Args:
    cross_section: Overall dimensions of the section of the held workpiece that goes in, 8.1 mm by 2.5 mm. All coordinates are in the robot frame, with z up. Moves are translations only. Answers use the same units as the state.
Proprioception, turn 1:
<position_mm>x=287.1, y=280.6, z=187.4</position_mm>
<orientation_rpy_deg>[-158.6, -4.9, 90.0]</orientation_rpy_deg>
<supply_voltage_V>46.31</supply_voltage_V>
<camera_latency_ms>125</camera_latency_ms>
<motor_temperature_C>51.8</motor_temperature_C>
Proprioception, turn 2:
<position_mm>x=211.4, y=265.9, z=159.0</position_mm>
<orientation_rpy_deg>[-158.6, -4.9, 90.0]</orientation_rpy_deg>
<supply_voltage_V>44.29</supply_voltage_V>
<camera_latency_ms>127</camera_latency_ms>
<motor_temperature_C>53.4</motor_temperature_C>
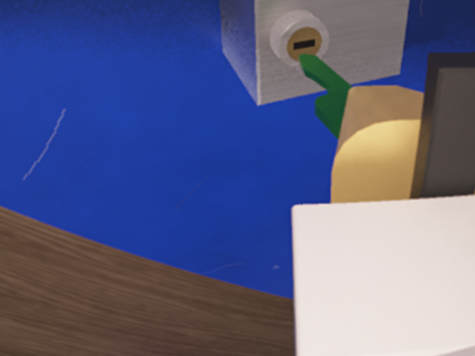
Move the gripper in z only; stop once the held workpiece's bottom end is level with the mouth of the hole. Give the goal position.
x=211.4, y=265.9, z=150.1
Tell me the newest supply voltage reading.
44.29 V
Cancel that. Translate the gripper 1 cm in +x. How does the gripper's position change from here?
x=10.0, y=0.0, z=0.0
